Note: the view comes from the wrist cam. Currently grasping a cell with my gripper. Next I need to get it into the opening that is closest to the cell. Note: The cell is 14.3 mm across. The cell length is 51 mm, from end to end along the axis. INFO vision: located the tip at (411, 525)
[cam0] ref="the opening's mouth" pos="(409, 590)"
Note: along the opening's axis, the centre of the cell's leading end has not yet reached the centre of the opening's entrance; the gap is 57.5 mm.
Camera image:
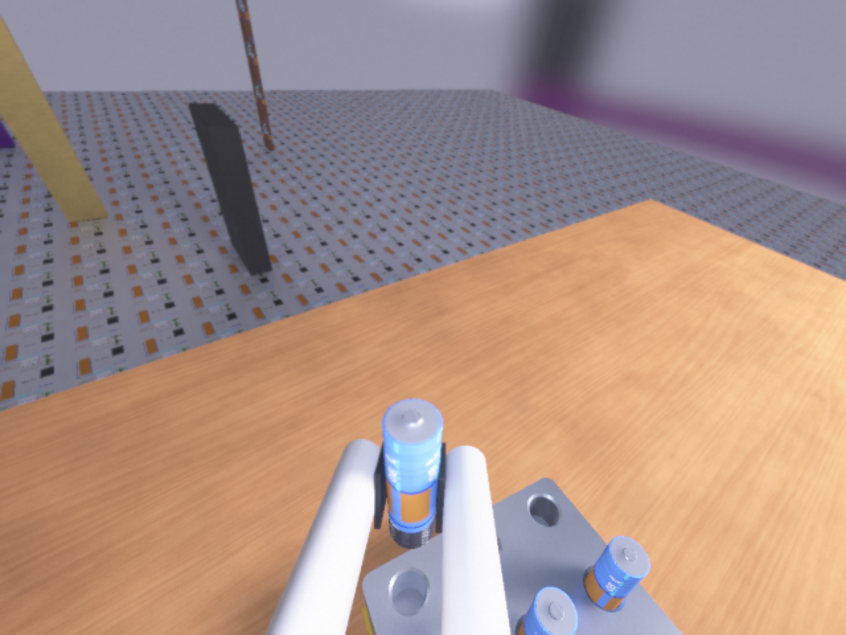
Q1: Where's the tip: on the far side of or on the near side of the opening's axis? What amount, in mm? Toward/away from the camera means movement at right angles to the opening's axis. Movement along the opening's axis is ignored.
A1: 1.6 mm to the near side

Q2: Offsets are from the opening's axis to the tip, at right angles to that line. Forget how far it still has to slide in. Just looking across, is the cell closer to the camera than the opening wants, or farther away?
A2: closer

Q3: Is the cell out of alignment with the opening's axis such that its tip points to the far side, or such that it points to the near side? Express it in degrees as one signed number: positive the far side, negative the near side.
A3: 0

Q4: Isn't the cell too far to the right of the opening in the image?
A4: Yes
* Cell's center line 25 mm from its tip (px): (412, 480)
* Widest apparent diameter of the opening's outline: 43 px
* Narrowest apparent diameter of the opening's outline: 36 px
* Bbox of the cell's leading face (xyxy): [389, 503, 434, 549]
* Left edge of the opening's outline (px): (391, 591)
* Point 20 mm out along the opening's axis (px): (409, 569)
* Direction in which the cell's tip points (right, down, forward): [-0.04, 0.82, 0.57]
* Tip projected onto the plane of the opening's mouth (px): (411, 594)
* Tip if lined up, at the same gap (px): (409, 520)
